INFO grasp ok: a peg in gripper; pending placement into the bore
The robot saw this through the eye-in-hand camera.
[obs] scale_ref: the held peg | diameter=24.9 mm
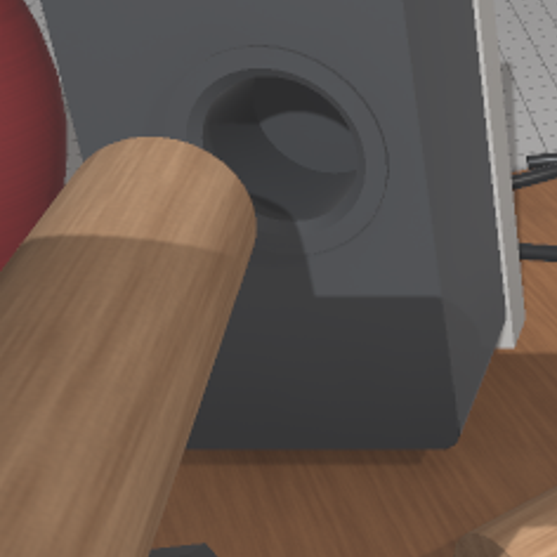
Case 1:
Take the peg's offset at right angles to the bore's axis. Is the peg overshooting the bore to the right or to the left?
left
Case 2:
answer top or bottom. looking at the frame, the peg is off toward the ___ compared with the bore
top
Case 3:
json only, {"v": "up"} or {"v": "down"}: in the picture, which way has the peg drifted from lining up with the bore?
{"v": "up"}
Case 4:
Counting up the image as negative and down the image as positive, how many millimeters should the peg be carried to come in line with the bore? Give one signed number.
+3 mm
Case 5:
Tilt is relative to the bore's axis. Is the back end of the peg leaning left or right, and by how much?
Right, 13°
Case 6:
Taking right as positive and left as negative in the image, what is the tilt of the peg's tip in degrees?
-13°
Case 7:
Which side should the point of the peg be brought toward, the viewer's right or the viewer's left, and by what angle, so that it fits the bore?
The viewer's right, 13°
